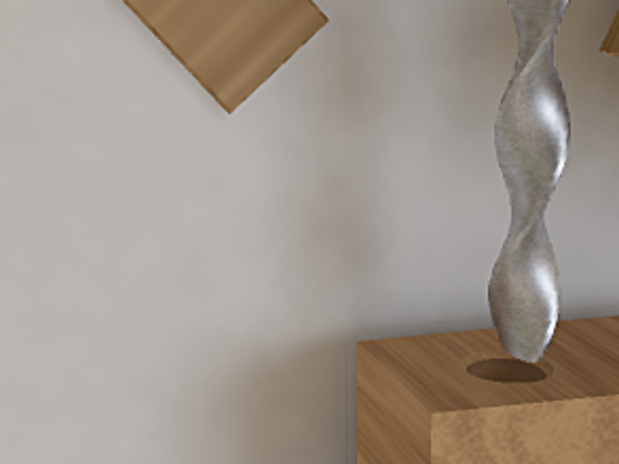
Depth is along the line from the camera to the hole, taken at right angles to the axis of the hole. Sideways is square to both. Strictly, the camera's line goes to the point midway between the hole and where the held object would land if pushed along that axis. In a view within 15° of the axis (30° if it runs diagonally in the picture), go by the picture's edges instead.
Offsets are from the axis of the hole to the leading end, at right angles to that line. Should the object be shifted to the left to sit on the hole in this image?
Yes

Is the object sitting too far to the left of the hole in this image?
No

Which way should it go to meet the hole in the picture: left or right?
Left

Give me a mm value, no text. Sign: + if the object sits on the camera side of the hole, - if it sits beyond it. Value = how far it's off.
3

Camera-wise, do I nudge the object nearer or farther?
farther

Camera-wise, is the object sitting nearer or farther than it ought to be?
nearer
